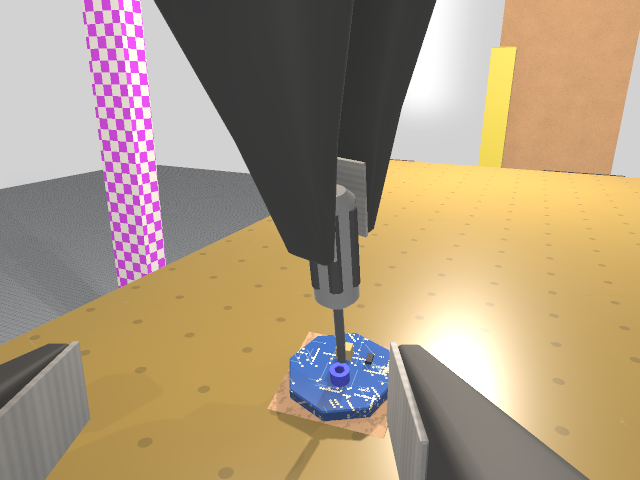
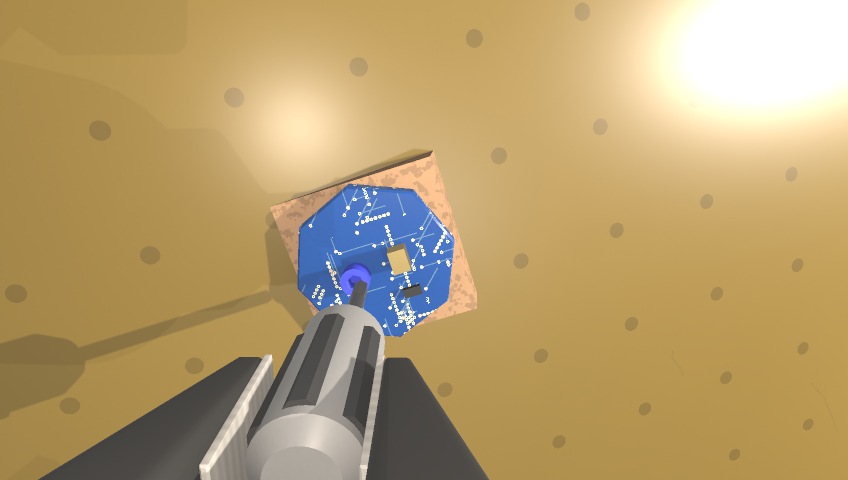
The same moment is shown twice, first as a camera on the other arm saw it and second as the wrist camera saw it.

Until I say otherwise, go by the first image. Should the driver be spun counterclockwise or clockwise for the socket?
Counterclockwise
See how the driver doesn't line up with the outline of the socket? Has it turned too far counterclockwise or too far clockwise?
clockwise
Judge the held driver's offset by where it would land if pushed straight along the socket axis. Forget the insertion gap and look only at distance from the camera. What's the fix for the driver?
Move it toward the camera.
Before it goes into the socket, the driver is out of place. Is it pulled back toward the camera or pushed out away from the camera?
Pushed out
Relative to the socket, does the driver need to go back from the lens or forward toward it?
Forward toward the lens, 1.8 mm.
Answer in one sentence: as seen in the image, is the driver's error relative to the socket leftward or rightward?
Its error is rightward.
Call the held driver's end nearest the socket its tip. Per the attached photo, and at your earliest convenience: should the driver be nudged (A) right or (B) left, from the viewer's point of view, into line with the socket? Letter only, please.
B
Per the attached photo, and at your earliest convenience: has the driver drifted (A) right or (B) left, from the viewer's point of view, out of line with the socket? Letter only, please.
A
